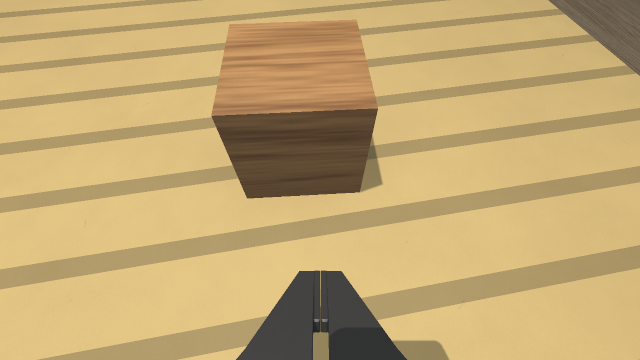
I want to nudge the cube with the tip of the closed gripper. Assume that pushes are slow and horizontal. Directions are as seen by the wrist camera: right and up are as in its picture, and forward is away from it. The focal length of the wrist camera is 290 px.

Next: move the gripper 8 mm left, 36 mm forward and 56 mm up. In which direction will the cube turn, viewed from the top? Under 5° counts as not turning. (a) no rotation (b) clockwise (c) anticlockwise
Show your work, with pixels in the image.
The push goes from (320, 275) to (302, 131).
In the image, it goes mostly up.
The center of mass is at (298, 113).
The push's line passes through the center of mass.
Pushing up, through the center of mass, slides it with almost no turn.
Answer: a

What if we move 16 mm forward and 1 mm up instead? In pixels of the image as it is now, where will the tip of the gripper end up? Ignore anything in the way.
(320, 260)

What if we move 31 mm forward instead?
(320, 252)

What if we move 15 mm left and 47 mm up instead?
(276, 140)

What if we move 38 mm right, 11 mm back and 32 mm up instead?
(443, 184)
